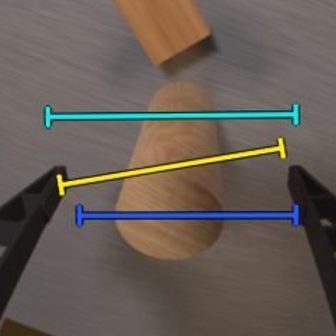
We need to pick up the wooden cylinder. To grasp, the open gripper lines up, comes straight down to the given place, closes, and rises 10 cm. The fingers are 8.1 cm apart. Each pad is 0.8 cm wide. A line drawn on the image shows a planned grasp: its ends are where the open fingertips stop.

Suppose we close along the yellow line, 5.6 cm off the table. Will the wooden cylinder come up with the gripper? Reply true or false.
true
